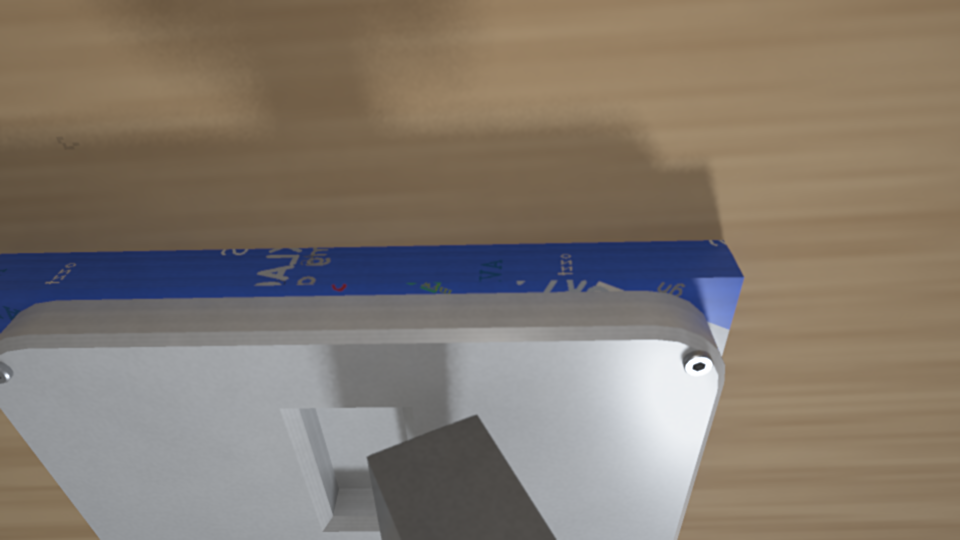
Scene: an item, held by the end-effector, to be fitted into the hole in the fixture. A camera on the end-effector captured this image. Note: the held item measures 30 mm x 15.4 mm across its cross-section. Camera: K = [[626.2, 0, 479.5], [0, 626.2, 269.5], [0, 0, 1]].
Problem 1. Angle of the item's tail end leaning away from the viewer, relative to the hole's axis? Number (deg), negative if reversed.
-7

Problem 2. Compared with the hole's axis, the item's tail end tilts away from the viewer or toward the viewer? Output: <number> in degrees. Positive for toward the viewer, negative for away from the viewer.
7

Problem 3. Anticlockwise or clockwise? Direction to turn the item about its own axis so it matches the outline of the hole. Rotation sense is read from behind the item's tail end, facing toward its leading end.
anticlockwise

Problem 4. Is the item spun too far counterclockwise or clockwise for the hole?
Clockwise

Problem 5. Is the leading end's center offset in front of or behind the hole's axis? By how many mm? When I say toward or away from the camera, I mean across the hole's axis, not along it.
in front, 13.0 mm

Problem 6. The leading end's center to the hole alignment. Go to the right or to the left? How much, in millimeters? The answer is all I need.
left, 10.6 mm

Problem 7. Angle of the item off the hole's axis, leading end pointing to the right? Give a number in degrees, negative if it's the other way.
-26

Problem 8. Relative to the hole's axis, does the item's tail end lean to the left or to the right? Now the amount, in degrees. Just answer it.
right, 26°

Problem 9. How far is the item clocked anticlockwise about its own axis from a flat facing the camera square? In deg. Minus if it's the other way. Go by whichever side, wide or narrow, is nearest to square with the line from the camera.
-12

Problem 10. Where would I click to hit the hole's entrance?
(362, 475)

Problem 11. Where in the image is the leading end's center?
(428, 500)

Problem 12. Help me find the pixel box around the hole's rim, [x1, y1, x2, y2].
[295, 415, 419, 525]

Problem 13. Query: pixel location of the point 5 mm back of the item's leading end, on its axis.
(442, 529)

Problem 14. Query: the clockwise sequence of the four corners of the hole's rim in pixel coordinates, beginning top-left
(295, 416), (400, 415), (419, 525), (331, 525)

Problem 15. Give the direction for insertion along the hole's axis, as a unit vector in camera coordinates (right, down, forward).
[0.01, -0.61, 0.79]

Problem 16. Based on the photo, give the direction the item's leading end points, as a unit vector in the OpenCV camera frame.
[-0.44, -0.52, 0.73]

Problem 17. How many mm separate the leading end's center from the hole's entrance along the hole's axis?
11.4 mm

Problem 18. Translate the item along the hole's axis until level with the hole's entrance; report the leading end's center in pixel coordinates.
(434, 435)
